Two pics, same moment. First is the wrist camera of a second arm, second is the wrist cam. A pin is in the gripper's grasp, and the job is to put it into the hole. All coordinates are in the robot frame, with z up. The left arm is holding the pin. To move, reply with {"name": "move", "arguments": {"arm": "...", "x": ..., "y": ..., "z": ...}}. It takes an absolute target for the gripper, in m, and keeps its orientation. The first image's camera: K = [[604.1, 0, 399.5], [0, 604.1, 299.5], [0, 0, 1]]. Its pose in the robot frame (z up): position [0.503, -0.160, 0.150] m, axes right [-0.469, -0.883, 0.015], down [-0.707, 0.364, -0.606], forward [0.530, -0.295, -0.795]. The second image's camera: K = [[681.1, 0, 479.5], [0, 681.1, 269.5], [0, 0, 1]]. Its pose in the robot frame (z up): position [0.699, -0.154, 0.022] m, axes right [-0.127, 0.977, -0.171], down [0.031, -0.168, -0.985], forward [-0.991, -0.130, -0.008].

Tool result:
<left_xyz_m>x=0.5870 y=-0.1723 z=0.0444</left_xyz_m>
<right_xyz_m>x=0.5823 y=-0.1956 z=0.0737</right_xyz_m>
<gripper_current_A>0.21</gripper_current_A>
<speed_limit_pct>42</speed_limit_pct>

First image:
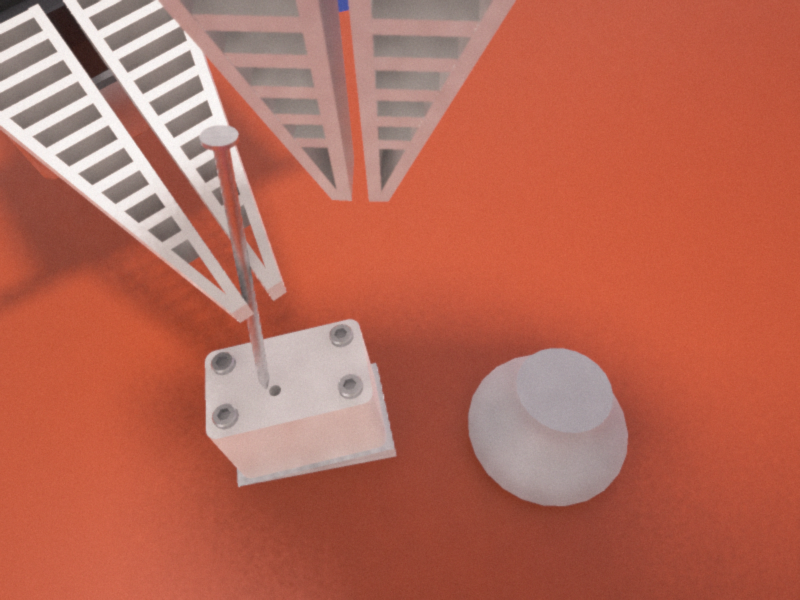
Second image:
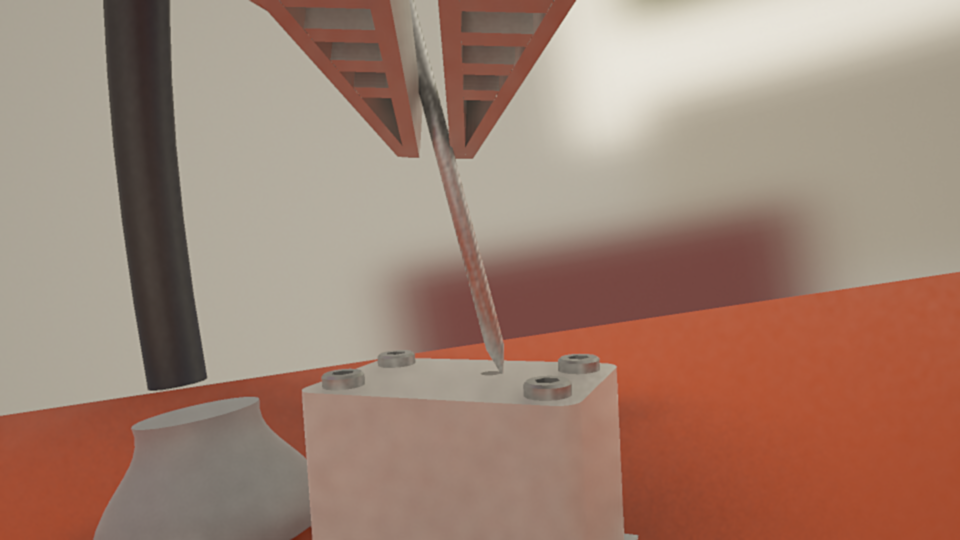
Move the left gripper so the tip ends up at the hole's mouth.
{"name": "move", "arguments": {"arm": "left", "x": 0.5855, "y": -0.1743, "z": 0.0445}}
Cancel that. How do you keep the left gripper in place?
{"name": "move", "arguments": {"arm": "left", "x": 0.5870, "y": -0.1723, "z": 0.0444}}
